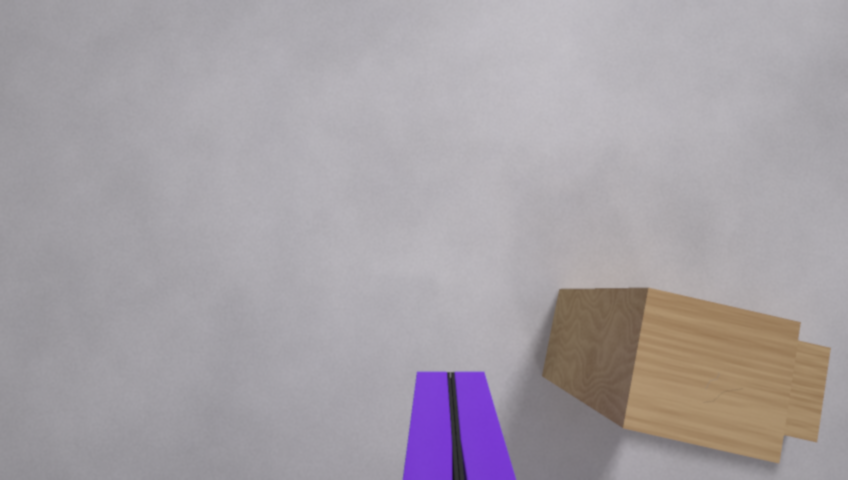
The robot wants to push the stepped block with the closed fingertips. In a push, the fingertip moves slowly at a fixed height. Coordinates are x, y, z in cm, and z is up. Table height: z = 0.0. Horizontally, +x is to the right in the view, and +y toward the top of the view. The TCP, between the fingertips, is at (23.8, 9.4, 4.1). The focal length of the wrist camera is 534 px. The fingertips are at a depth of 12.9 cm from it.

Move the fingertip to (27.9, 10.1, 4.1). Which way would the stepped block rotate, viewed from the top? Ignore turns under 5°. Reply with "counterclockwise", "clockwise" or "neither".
neither

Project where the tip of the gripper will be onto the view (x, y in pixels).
(612, 364)

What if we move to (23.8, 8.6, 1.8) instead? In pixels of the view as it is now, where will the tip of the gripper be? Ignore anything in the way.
(443, 407)

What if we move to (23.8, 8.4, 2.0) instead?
(443, 415)

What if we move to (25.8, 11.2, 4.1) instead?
(528, 318)

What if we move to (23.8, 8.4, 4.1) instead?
(449, 438)
